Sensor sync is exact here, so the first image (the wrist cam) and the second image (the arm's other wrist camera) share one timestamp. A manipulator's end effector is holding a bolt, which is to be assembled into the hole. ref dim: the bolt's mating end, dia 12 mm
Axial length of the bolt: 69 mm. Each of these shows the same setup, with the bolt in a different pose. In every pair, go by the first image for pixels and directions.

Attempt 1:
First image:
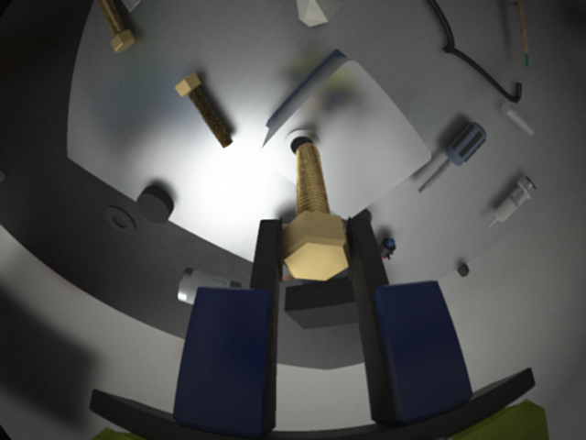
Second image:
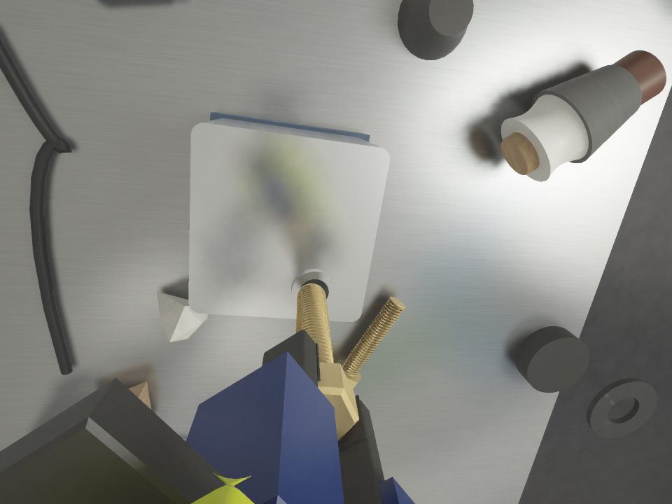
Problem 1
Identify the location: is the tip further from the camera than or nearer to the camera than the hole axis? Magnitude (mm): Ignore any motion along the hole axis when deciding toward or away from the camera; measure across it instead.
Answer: 0.1 mm nearer
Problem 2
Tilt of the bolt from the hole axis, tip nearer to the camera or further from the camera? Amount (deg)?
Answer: 2° further
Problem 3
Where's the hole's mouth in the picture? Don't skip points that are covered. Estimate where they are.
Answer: (302, 146)
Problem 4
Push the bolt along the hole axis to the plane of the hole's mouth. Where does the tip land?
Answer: (307, 146)
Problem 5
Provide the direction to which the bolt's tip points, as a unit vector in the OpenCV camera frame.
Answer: [-0.02, -0.68, 0.74]

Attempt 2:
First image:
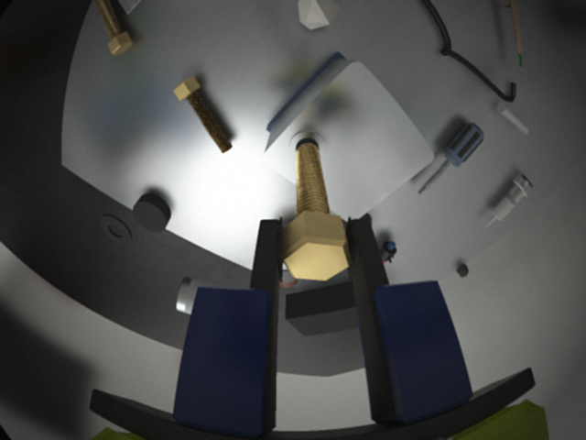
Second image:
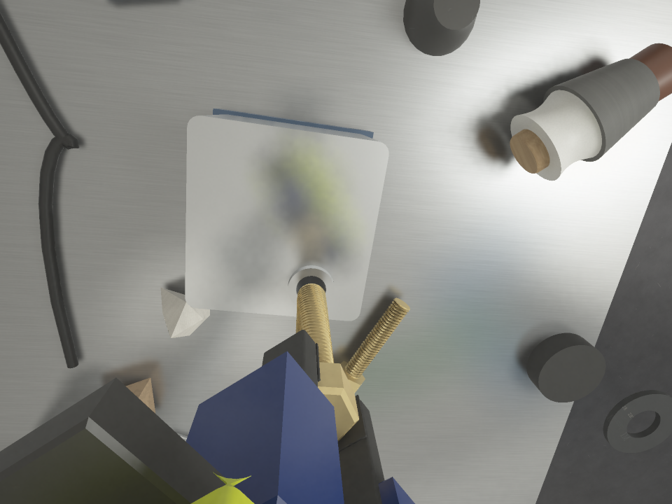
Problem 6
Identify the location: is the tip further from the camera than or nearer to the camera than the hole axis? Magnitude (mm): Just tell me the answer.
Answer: 0.0 mm
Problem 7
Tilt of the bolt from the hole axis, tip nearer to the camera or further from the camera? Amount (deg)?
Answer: 0°
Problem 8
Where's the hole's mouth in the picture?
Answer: (307, 148)
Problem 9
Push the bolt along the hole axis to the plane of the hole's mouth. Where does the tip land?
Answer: (307, 148)
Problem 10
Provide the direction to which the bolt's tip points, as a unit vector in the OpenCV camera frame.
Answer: [-0.02, -0.68, 0.74]

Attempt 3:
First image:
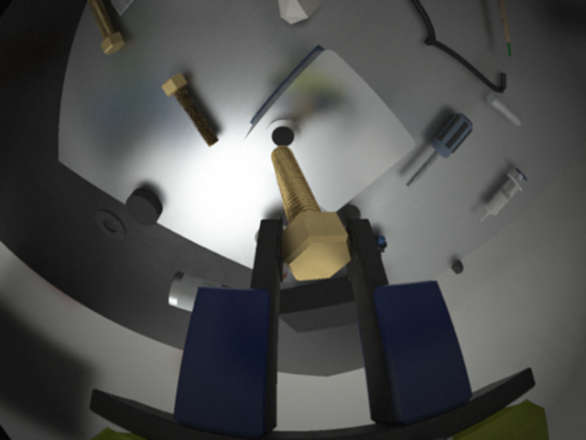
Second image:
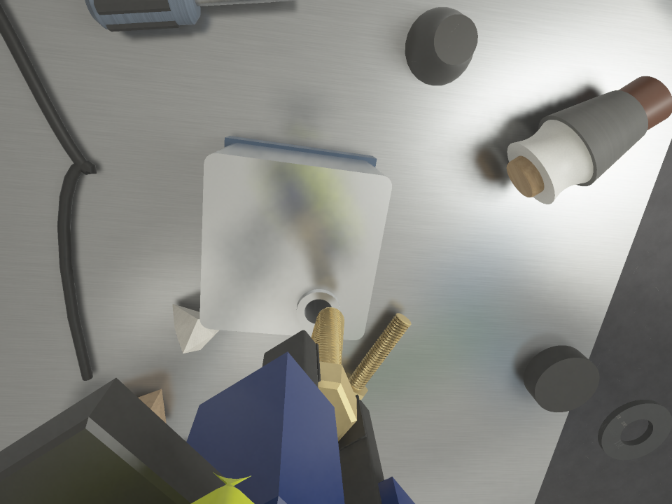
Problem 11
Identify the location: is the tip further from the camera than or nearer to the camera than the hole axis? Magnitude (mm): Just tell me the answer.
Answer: 5.4 mm further
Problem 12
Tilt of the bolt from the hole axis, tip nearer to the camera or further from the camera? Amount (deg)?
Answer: 3° further
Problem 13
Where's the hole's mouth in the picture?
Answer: (282, 136)
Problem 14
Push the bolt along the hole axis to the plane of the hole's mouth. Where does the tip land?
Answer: (283, 145)
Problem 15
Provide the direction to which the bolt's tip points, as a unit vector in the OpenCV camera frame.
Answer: [-0.24, -0.65, 0.72]
